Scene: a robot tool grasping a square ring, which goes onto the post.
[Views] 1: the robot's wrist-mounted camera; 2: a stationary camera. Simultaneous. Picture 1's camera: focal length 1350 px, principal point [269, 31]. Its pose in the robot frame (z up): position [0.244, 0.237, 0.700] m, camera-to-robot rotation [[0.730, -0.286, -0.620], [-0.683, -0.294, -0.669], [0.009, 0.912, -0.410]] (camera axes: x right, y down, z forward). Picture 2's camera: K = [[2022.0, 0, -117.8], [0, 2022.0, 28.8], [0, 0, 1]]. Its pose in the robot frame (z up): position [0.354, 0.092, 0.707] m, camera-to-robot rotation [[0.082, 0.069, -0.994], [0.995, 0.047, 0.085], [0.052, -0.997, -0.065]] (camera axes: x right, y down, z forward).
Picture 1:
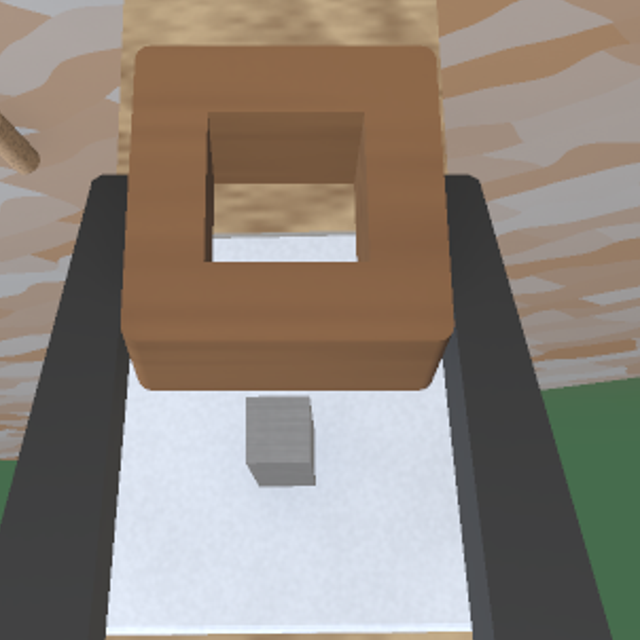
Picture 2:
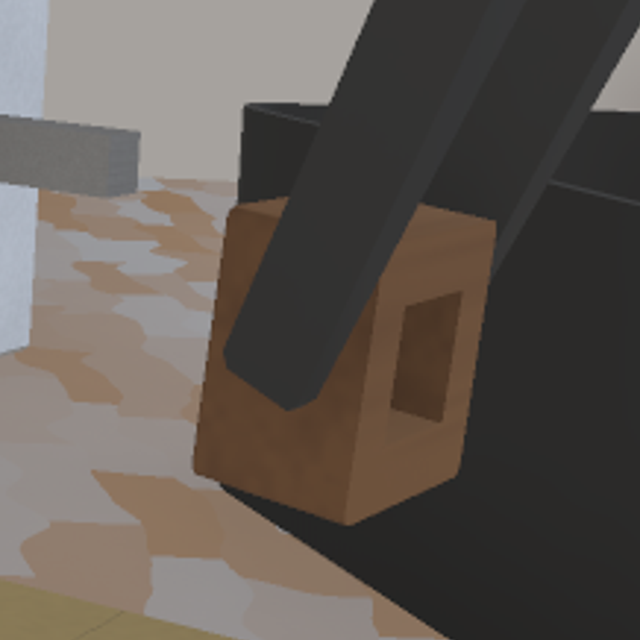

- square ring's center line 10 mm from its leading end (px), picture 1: [285, 210]
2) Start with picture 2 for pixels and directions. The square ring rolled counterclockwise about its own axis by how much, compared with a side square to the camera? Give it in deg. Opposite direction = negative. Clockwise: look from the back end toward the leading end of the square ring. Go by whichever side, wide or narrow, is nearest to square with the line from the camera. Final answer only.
14
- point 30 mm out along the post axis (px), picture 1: [261, 376]
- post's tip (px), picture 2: [123, 164]
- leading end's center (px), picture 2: [272, 324]
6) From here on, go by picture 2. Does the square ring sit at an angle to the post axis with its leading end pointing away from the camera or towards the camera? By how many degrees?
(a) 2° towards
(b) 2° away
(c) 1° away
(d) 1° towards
b
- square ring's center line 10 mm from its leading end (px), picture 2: [367, 351]
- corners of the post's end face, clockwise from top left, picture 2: [110, 135], [140, 131], [136, 192], [106, 198]
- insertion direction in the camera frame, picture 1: [0.05, 0.41, 0.91]
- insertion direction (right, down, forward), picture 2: [-0.81, -0.08, 0.58]
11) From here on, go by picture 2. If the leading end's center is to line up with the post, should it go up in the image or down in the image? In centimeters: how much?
1.3 cm up
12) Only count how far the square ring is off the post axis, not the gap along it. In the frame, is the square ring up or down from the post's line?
It's down from the line in the frame.
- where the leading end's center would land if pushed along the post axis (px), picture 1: [291, 296]
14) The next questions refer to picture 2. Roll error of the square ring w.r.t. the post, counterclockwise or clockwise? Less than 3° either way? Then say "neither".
neither
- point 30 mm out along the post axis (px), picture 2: [405, 202]
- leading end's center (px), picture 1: [284, 250]
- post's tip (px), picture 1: [277, 429]
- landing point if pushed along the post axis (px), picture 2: [108, 295]
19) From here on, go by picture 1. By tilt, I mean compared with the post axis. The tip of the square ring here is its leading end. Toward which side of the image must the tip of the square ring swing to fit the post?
Right
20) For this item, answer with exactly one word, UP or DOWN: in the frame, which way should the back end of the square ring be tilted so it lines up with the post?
DOWN
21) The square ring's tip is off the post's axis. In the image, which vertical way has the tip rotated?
Down
